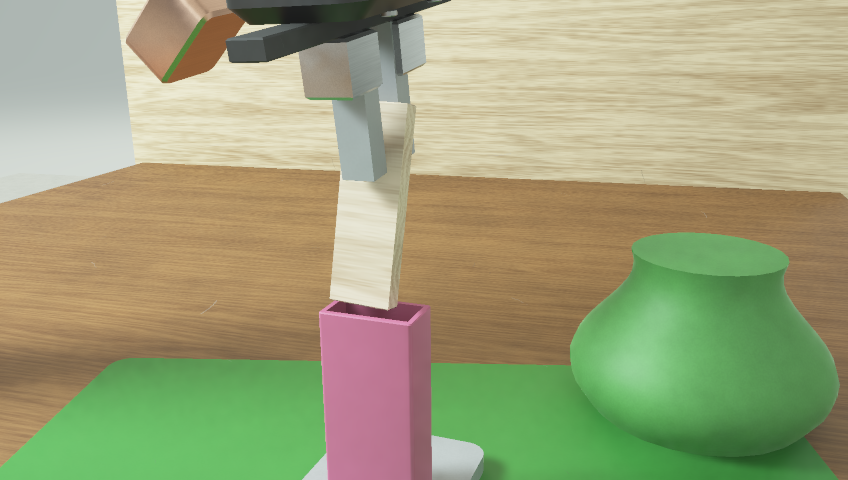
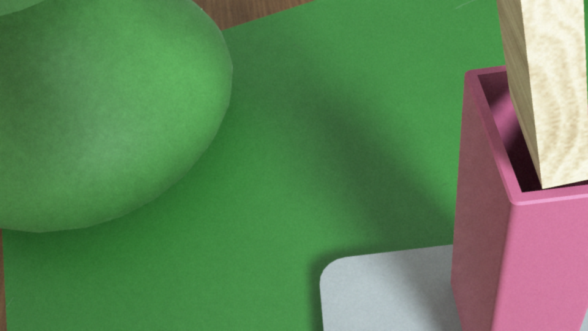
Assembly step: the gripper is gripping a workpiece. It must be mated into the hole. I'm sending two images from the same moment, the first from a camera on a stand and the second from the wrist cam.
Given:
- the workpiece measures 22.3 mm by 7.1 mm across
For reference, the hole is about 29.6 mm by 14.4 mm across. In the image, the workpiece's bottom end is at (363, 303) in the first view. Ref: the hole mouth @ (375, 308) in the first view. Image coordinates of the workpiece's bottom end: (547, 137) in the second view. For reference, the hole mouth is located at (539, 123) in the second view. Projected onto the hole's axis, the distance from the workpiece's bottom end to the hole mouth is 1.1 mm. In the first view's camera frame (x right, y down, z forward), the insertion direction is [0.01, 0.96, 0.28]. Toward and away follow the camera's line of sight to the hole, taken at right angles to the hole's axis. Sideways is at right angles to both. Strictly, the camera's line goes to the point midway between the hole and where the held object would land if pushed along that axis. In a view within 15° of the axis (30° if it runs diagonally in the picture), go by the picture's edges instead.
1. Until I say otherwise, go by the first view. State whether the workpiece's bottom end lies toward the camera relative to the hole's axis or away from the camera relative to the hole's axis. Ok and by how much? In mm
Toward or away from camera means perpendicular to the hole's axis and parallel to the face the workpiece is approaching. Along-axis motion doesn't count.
Away, 2.2 mm

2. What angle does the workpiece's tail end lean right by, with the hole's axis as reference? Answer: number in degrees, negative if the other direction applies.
7.0

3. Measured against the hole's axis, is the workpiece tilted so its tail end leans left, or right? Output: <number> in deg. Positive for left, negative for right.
-7.0

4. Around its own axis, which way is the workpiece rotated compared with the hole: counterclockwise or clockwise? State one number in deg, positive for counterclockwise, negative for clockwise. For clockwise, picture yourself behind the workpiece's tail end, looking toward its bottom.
-2.8

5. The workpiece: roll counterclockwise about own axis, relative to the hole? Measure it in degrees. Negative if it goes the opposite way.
-2.8

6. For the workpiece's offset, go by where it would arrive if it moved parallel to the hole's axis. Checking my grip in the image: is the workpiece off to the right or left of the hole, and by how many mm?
Left, 4.0 mm

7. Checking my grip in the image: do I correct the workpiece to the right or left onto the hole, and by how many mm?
Right, 4.0 mm

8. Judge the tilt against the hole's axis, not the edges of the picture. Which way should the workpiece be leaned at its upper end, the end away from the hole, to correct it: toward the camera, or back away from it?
Toward the camera

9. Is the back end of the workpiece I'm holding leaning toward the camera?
No.
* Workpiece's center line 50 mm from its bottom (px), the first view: (376, 156)
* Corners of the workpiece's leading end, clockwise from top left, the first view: (329, 299), (339, 296), (396, 307), (387, 310)
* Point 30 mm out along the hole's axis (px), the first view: (372, 222)
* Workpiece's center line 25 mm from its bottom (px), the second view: (535, 13)
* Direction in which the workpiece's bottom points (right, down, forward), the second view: [0.33, 0.67, 0.67]
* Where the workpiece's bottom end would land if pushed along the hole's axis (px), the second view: (546, 141)
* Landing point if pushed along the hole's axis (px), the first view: (363, 306)

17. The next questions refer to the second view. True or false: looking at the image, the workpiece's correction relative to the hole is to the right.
False

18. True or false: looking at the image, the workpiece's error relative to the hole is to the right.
True

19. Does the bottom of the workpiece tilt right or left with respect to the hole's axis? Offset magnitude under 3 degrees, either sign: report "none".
Right
